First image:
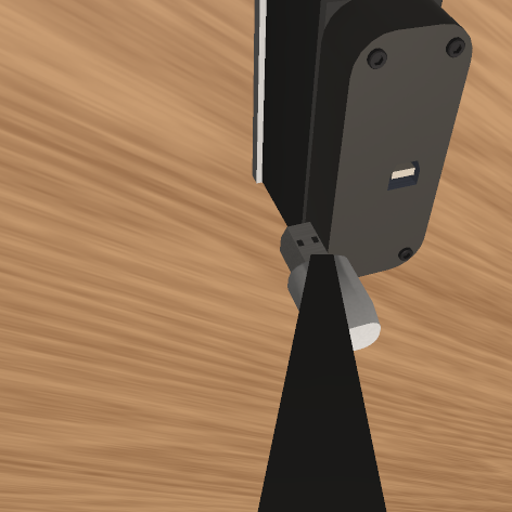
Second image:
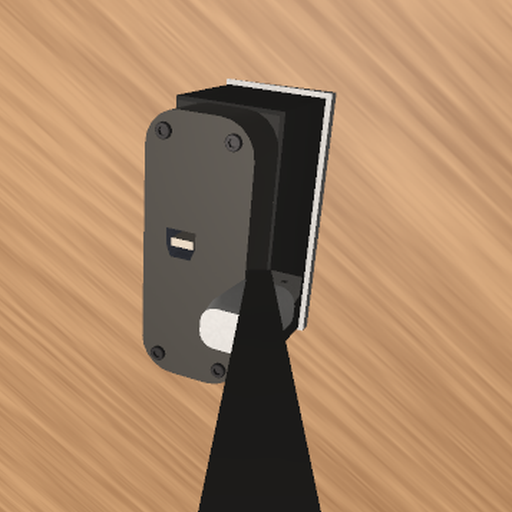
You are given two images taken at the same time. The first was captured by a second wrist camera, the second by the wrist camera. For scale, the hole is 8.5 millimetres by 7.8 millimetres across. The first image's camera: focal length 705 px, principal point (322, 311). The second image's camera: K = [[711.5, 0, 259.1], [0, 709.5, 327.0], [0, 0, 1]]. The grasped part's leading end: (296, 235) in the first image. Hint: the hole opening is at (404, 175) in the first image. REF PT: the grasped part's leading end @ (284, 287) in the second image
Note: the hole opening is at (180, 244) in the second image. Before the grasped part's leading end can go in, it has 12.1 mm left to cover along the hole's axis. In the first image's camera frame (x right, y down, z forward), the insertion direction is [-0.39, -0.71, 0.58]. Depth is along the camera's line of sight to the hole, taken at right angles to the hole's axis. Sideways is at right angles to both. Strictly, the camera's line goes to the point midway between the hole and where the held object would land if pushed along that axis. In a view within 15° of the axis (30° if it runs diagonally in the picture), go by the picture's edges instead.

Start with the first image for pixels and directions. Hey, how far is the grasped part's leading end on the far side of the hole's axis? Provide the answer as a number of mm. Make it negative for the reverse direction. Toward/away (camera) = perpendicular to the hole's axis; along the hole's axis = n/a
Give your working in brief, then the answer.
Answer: The first image: tip at (296, 235), hole at (404, 175)
The second image: tip at (284, 287), hole at (180, 244)
Let g be the gap along the axis, d the offset away from the first image's camera, and s the offset to the right in the first image
s ≈ -29.1 mm
In the first image it looks -4.5 mm out along the axis: 0.75 g + 0.65 d + 0.07 s = -4.5
In the second image it looks 20.5 mm across the axis (down is positive): -0.99 d - 0.1 s = 20.5
Solving: g = 12.1 mm, d = -17.8 mm
Answer: -17.8
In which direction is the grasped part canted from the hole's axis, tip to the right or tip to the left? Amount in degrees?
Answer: right, 1°
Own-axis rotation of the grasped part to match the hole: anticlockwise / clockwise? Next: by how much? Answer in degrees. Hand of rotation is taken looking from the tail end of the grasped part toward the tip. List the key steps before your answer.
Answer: Across its tip, its midline runs from (280, 239) to (313, 231)
Matched to the hole, that would run from (280, 239) to (313, 231)
So it's rolled about 0°
Answer: 0°
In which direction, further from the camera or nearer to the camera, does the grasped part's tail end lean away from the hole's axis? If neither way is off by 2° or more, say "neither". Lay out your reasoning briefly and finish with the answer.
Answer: If it were straight, the grasped part would be seen about 48° from end-on
It's seen about 51° from end-on
Its tail end leans 51 - 48 = 3° further from the camera, so its tip points nearer to the camera
Answer: further
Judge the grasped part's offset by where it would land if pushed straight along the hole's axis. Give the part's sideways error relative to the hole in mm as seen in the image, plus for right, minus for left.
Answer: -29.1 mm
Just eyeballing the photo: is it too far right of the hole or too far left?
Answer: It's too far left.
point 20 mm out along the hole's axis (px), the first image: (443, 226)
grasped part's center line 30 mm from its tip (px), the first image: (351, 336)
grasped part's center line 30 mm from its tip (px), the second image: (229, 330)
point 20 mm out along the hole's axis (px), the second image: (139, 267)
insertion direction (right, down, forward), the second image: [0.39, -0.38, 0.84]
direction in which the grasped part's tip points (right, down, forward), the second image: [0.39, -0.33, 0.86]
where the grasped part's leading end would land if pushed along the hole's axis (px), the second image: (301, 271)
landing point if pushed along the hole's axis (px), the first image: (277, 202)
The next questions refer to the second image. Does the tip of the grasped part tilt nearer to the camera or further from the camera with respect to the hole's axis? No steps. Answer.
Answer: further
